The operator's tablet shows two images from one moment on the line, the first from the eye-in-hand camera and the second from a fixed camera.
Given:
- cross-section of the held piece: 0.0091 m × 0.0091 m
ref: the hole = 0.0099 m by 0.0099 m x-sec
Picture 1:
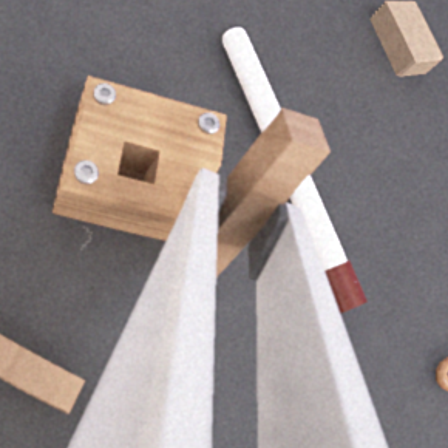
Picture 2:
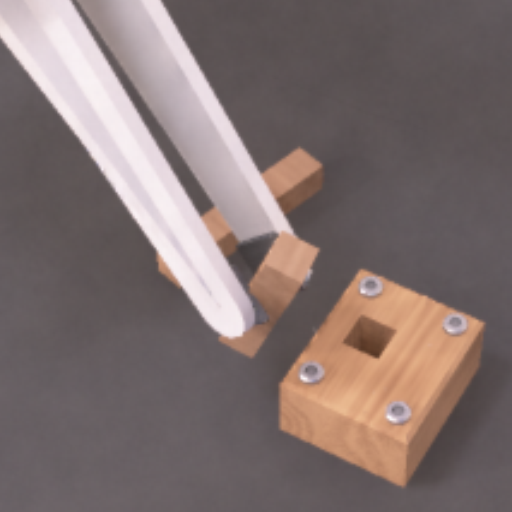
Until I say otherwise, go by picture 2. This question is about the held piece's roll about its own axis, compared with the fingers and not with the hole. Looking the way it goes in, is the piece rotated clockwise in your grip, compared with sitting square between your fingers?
No
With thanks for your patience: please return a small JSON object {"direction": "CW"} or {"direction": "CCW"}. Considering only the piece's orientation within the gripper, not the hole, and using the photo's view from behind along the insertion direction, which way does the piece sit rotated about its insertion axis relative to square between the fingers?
{"direction": "CCW"}
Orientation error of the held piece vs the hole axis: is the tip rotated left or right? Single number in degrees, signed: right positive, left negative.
-14
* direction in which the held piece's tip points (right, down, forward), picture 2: [-0.26, 0.34, 0.90]
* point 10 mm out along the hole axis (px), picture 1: [148, 146]
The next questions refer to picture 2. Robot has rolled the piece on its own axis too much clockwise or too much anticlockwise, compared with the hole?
anticlockwise
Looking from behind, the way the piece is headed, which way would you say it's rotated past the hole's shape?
Counterclockwise.
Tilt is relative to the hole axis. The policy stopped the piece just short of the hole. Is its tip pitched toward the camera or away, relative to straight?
Its tip is pitched away from the camera.
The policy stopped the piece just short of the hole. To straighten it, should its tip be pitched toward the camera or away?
Its tip should be pitched toward the camera.
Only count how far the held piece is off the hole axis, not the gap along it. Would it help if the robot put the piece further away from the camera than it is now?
Yes
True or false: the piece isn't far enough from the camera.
True
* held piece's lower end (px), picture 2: [243, 333]
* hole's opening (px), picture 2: [369, 336]
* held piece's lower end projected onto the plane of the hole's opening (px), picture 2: [243, 339]
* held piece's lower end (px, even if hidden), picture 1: [187, 269]
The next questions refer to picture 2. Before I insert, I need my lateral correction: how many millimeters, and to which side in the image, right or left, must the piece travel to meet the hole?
30.5 mm, right
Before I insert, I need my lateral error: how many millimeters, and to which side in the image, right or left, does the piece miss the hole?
30.5 mm, left
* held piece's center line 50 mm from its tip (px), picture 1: [303, 132]
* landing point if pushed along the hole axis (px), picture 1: [184, 271]
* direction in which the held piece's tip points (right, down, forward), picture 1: [-0.50, 0.69, 0.53]
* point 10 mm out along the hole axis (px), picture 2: [371, 311]
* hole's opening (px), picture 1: [139, 162]
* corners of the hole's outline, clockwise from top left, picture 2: [361, 314], [397, 330], [378, 359], [341, 342]
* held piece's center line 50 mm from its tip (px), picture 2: [291, 258]
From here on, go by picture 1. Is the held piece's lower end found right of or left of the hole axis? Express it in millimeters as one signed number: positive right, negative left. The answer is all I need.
+13.3
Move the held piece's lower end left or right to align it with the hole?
left
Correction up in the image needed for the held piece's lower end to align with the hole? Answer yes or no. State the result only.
yes
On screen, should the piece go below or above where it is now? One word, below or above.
above
